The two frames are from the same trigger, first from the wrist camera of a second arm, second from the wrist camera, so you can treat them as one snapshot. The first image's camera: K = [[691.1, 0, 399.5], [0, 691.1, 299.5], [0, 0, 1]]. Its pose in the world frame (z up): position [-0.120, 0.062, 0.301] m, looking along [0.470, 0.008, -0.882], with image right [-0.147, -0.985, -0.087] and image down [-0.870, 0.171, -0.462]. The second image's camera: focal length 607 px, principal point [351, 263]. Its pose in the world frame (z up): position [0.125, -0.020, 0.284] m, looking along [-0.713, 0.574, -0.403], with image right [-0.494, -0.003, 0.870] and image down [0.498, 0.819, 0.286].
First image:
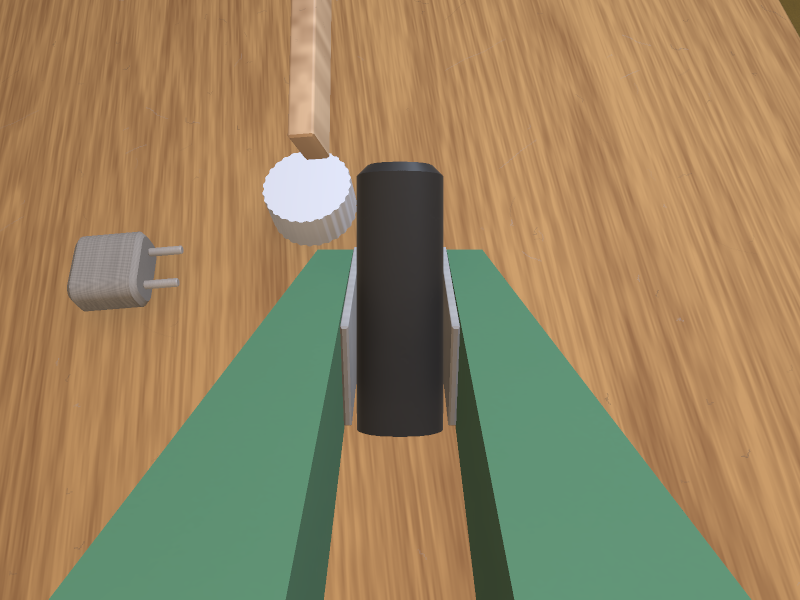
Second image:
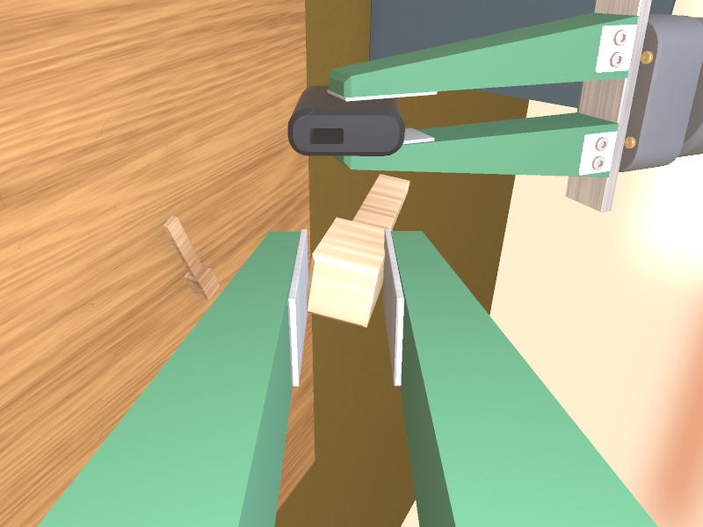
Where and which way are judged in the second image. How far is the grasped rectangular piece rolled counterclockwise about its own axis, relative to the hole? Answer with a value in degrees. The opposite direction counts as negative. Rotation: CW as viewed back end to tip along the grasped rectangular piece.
-10

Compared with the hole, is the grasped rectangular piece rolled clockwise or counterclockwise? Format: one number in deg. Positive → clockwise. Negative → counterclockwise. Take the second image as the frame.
10
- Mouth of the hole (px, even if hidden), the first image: [396, 181]

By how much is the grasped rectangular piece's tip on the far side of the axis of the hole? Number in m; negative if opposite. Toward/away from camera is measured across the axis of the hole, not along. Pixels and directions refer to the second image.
0.0158

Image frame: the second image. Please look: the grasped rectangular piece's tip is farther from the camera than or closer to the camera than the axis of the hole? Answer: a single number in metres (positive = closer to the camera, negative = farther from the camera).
-0.0158
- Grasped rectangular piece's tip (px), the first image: [309, 148]
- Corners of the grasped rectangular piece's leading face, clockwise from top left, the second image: [380, 174], [408, 181], [406, 192], [378, 185]

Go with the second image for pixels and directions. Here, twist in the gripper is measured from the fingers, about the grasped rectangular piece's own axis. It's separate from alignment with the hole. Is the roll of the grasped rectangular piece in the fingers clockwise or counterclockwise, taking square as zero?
Clockwise

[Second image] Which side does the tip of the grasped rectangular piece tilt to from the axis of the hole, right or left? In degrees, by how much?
Right, 12 degrees

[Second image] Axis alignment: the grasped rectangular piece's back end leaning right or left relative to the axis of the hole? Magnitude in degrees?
Left, 12 degrees
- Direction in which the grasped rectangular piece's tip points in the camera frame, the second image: [0.21, -0.42, 0.88]
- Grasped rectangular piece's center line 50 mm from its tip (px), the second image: [364, 242]
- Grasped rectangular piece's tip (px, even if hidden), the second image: [393, 183]
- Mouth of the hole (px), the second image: [326, 136]
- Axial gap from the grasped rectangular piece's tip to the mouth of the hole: 0.0026 m
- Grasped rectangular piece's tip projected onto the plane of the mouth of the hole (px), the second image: [393, 181]
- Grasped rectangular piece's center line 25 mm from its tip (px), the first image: [311, 18]
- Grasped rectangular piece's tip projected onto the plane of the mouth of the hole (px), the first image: [309, 163]
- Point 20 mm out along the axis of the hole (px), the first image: [396, 84]
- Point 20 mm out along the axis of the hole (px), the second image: [323, 152]

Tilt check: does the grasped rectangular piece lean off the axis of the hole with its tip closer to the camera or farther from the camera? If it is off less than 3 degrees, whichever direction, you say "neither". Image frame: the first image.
Closer
